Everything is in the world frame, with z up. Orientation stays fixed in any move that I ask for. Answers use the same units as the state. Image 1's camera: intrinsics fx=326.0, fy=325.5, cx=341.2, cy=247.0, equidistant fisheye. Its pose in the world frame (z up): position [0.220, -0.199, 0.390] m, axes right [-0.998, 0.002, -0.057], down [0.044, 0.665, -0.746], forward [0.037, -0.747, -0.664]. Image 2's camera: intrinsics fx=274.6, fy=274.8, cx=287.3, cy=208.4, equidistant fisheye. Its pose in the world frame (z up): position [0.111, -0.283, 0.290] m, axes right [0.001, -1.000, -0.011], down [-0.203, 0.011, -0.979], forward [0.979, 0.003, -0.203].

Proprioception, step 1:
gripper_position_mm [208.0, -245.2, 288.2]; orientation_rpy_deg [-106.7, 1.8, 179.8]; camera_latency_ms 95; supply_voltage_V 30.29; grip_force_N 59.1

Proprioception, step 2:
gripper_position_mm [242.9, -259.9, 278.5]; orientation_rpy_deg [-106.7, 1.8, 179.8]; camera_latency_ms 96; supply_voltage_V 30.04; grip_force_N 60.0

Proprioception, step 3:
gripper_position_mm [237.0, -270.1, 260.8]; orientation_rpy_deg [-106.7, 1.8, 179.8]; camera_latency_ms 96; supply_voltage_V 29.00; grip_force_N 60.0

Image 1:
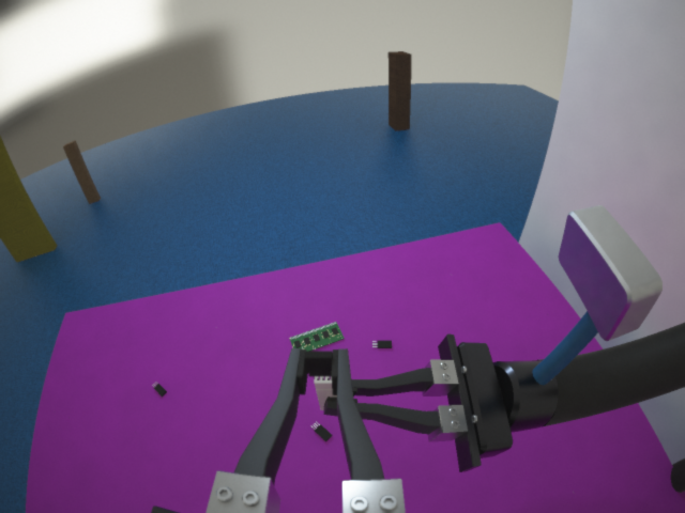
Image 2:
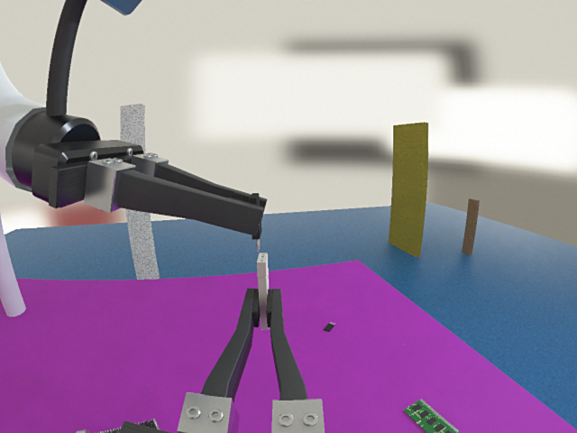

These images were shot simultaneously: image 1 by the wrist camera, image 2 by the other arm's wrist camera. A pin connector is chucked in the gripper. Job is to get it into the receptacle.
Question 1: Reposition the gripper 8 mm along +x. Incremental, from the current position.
[8.0, 0.0, 0.0]
